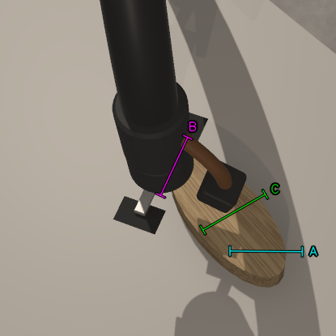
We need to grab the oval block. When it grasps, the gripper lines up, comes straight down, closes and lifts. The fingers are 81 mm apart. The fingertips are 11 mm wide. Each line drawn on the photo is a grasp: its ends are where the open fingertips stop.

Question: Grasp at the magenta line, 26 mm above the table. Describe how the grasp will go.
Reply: It slips out as the fingers close.
